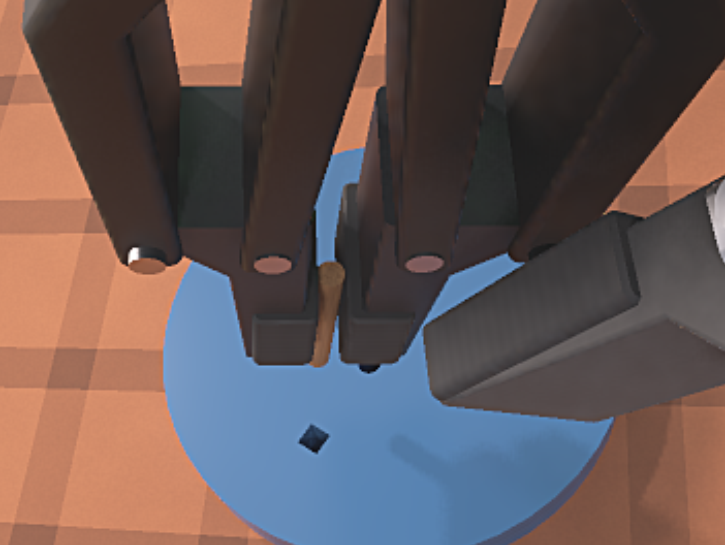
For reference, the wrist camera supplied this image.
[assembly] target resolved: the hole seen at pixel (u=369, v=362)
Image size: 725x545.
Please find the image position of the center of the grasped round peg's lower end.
(317, 356)
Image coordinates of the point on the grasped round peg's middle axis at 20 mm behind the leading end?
(324, 312)
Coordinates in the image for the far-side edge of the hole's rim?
(366, 353)
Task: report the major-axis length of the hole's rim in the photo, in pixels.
23
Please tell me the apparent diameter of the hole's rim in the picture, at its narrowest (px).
20
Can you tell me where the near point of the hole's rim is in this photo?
(373, 372)
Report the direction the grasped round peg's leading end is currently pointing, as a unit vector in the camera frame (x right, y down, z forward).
[-0.02, 0.37, 0.93]
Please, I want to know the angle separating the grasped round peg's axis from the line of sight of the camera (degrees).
21
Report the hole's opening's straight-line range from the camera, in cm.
19.6 cm
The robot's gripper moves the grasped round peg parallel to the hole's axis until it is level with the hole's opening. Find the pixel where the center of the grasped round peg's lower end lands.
(333, 395)
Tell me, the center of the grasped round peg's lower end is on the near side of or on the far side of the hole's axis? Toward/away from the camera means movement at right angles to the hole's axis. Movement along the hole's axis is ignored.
near side
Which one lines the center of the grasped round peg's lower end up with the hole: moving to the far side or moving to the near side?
far side
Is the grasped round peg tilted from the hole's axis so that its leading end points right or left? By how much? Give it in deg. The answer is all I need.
11° left
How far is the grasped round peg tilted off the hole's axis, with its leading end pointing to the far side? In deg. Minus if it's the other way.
+9
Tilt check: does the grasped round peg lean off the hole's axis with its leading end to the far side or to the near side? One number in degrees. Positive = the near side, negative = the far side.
-9
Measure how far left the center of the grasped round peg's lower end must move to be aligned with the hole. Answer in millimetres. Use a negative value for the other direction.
-9
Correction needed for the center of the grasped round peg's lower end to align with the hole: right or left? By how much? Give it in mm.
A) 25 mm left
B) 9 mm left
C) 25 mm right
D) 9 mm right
D
